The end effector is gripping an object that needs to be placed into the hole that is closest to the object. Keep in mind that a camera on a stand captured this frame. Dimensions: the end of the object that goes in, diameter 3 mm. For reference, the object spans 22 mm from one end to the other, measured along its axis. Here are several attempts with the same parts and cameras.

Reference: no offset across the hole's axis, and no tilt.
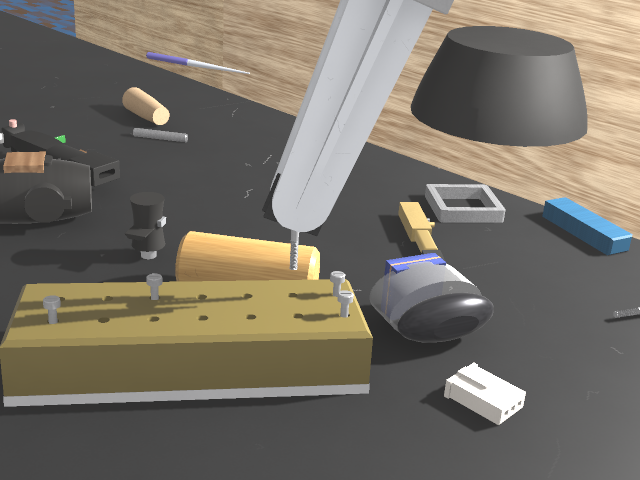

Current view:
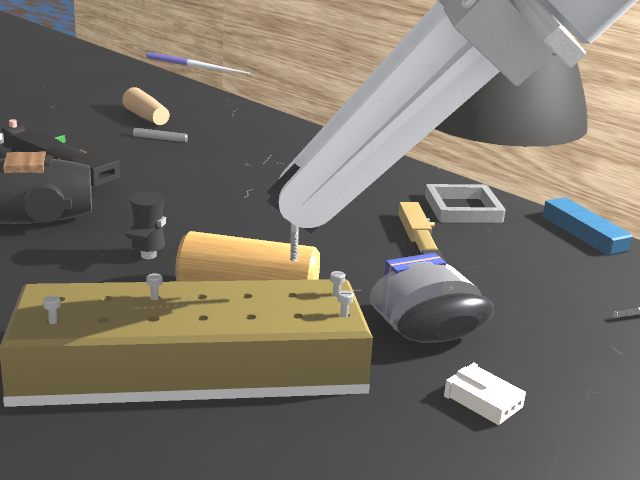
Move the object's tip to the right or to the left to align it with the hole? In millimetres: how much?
Left, 0.1 mm
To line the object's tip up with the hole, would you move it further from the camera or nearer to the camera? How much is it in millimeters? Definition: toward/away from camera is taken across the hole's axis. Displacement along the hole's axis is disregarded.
Further, 1.0 mm
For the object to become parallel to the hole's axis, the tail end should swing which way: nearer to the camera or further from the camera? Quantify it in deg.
Nearer, 1°
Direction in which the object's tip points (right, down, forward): [-0.03, 0.93, 0.37]

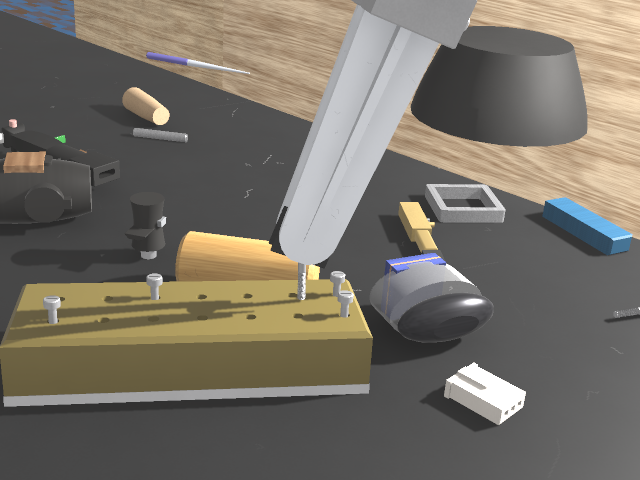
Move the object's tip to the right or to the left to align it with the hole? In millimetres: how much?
Left, 3.5 mm
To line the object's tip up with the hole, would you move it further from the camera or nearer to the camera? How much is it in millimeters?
Further, 4.2 mm
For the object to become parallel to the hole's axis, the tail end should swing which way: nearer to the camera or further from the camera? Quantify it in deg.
Further, 5°
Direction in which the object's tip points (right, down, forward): [-0.03, 0.89, 0.46]

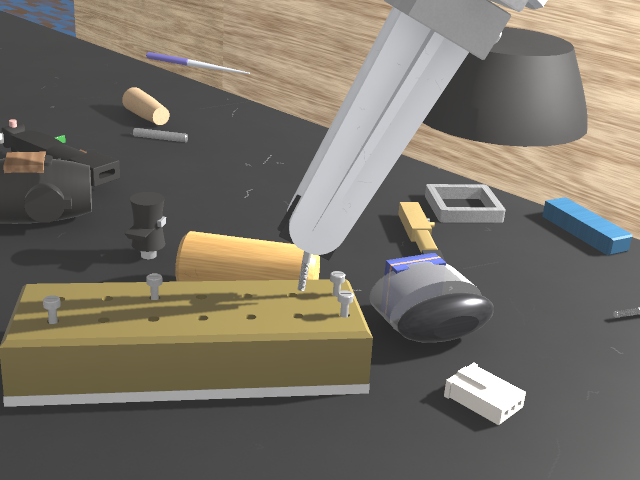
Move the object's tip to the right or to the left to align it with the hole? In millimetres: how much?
Left, 3.3 mm
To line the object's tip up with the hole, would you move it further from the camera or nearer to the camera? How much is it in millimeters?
Nearer, 0.4 mm
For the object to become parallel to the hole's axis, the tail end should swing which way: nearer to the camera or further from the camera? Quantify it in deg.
Nearer, 1°
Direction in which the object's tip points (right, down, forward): [-0.17, 0.92, 0.35]

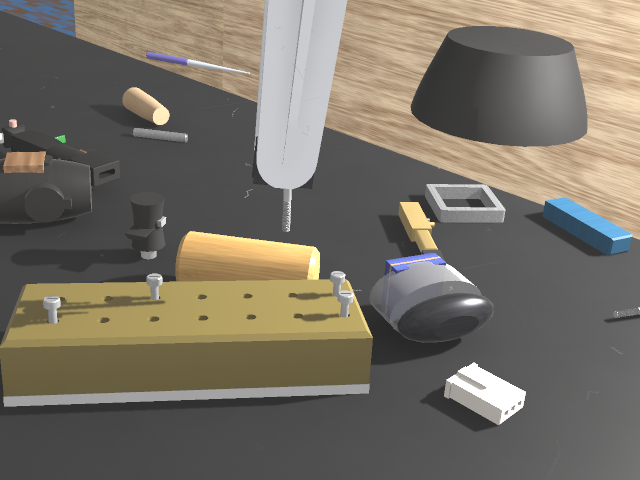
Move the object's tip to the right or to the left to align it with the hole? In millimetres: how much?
Right, 3.3 mm
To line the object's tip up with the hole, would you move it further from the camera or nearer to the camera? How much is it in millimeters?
Nearer, 0.2 mm
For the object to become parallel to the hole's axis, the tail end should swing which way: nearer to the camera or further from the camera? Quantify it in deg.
Nearer, 1°
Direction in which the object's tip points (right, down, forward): [-0.05, 0.93, 0.36]

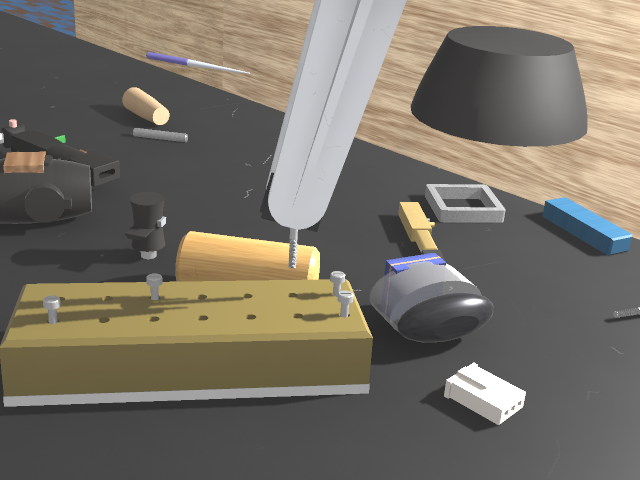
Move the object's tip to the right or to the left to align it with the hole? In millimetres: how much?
Right, 0.5 mm
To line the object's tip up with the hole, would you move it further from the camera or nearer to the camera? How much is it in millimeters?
Further, 0.1 mm
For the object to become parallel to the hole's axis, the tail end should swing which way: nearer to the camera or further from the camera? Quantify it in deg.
0°
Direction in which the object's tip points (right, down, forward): [-0.05, 0.93, 0.37]

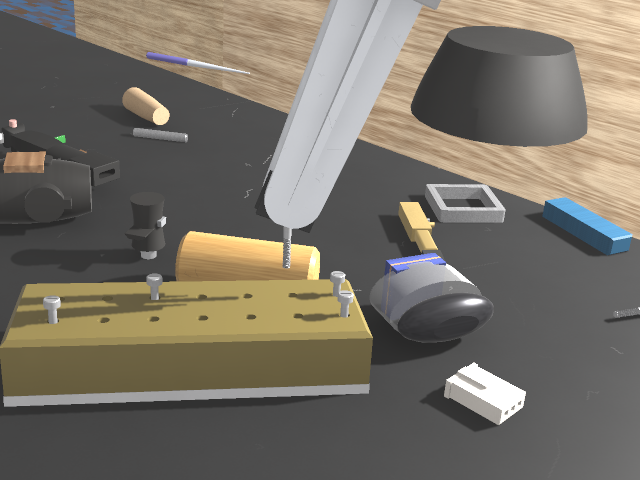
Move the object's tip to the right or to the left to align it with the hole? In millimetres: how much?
Right, 2.7 mm
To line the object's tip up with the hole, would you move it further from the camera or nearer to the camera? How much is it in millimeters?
0.0 mm
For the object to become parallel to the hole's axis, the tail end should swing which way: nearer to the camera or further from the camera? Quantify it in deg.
Nearer, 5°
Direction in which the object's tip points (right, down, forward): [-0.04, 0.96, 0.29]

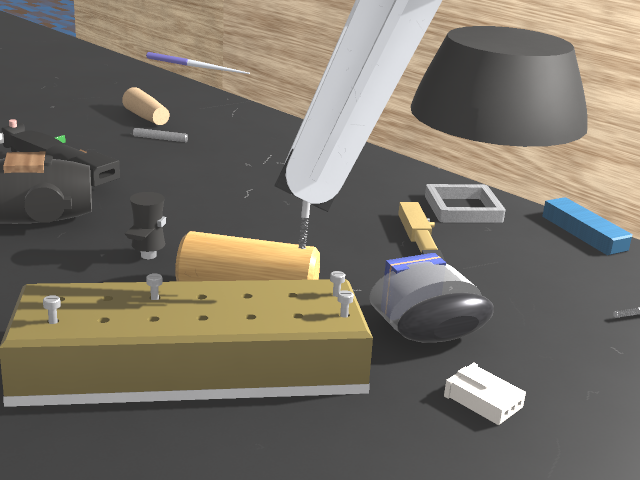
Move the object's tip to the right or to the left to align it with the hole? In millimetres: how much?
Left, 2.8 mm
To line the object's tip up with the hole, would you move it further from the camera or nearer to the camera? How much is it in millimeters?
Further, 0.7 mm
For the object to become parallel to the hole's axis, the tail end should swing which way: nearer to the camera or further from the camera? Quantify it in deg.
Nearer, 18°
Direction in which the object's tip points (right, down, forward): [-0.10, 0.99, 0.07]
